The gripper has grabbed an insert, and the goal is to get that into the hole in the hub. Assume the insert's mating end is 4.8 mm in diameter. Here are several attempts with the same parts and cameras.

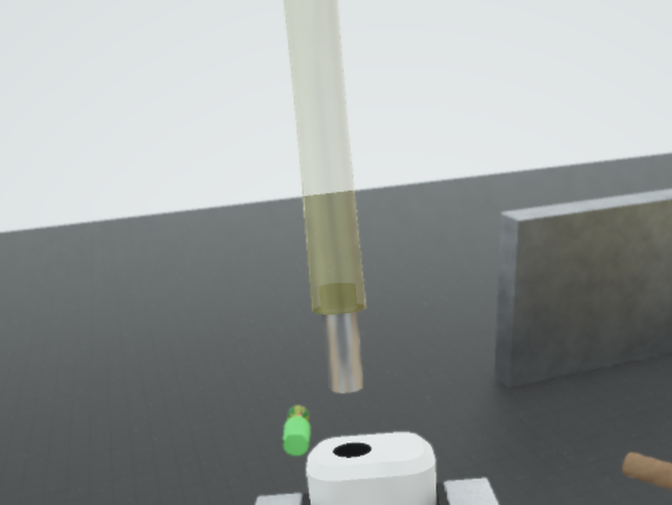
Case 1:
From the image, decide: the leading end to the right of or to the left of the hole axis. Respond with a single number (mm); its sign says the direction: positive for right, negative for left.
0
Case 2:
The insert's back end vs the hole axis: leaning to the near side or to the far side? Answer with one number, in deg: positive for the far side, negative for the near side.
0
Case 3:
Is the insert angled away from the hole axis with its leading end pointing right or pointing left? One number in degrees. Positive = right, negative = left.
0

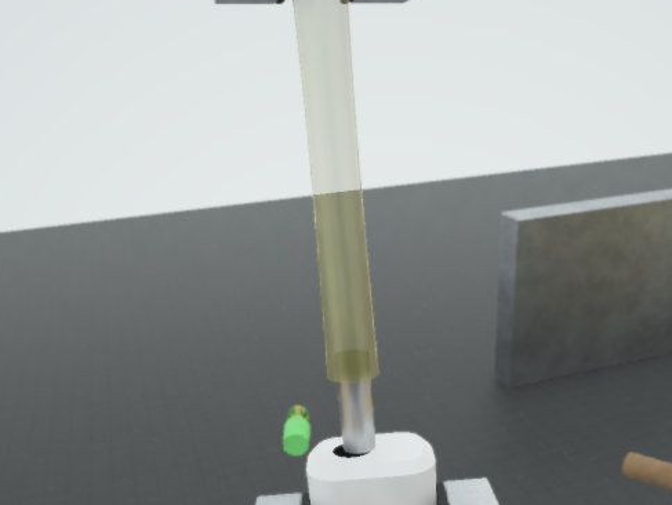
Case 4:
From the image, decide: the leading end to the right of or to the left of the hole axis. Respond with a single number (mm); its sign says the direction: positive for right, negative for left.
1
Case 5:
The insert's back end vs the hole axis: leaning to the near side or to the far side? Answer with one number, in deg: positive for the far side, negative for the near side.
0
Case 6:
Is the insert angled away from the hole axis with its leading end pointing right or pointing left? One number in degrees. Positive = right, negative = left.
0

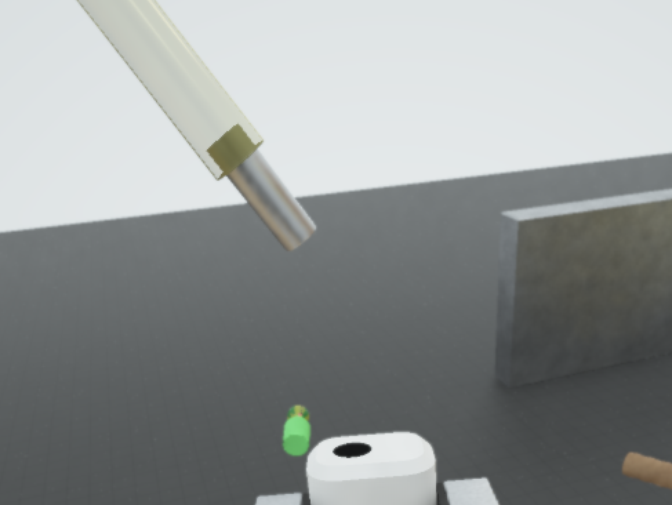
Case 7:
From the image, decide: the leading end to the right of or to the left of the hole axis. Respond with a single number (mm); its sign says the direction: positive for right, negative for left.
-4
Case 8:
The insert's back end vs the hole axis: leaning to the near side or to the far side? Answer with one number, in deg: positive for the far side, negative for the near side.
-10
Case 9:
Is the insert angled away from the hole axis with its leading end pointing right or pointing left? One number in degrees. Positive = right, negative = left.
33

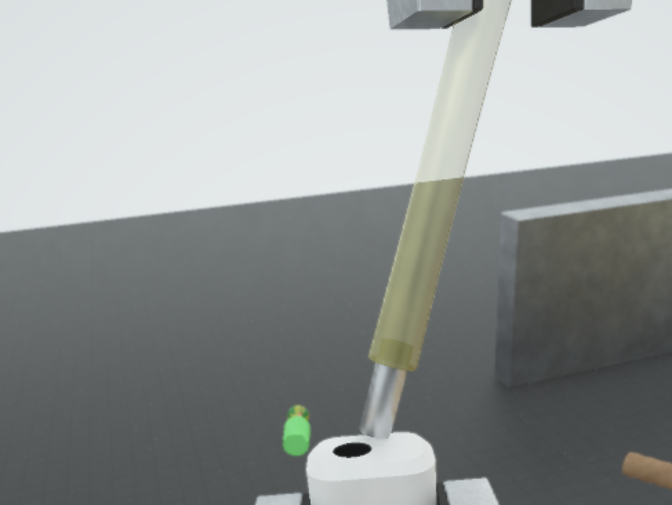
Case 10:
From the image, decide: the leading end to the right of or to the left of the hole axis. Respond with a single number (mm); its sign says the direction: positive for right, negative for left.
4
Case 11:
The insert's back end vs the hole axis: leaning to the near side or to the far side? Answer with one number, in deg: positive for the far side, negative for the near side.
4
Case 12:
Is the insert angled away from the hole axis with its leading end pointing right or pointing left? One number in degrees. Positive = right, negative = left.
-18

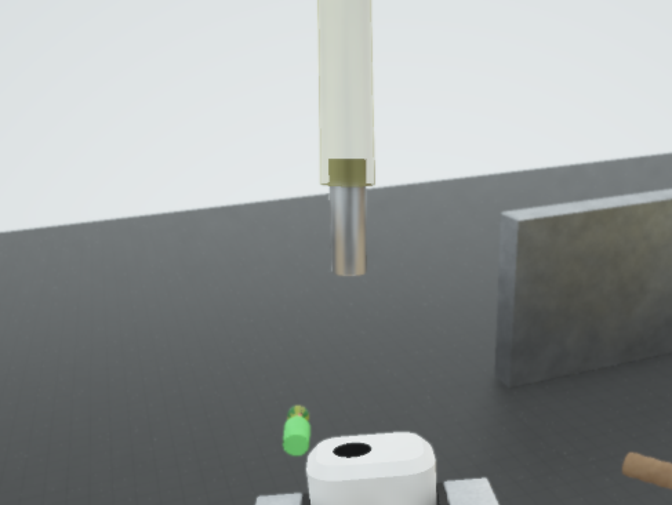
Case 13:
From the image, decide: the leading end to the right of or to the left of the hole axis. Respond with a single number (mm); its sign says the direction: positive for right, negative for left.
2
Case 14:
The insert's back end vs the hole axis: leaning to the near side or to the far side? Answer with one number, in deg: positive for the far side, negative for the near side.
-2
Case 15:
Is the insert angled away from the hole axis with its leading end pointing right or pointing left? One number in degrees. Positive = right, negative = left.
-4

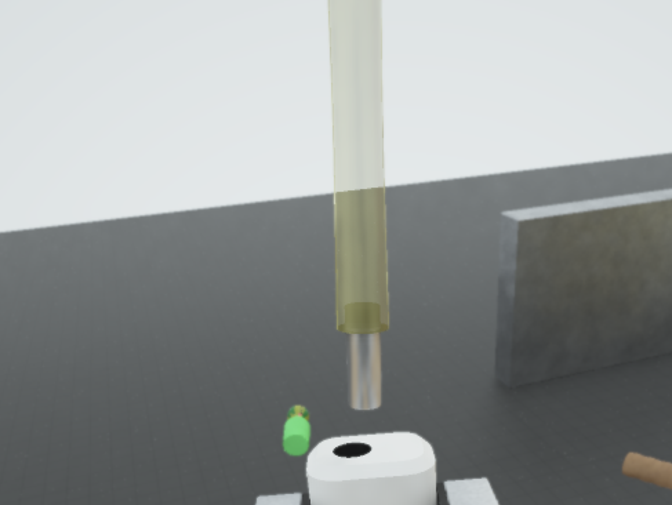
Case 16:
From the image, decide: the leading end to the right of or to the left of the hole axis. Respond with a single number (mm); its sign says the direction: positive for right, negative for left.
2
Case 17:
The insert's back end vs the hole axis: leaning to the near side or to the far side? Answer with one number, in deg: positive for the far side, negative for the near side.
-1
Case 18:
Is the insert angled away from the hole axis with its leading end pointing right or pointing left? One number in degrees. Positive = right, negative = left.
-3

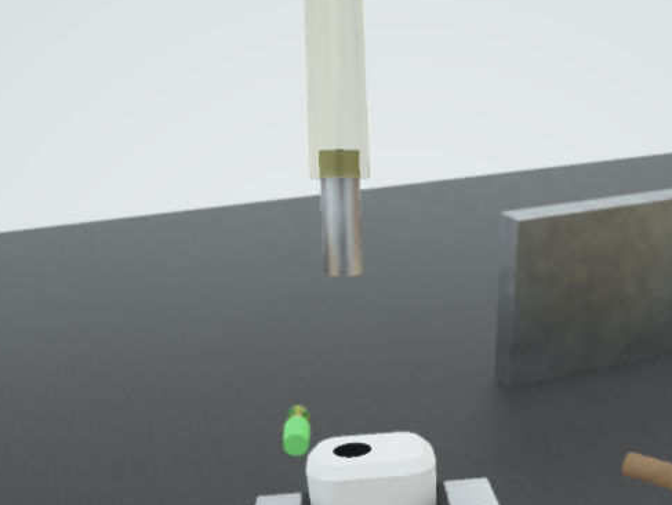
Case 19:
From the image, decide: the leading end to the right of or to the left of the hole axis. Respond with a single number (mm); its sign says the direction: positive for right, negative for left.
1
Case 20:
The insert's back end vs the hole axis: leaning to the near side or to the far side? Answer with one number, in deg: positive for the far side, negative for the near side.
2
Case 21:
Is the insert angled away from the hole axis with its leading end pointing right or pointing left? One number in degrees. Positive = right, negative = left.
-3

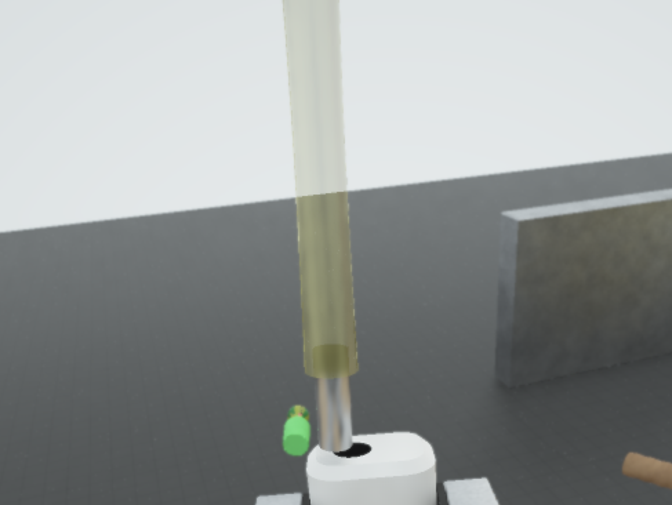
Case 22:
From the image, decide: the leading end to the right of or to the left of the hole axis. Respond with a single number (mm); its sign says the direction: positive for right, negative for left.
-2
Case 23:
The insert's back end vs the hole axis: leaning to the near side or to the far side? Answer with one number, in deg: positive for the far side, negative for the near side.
-1
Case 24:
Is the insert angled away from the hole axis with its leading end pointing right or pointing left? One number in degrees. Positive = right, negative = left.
-3
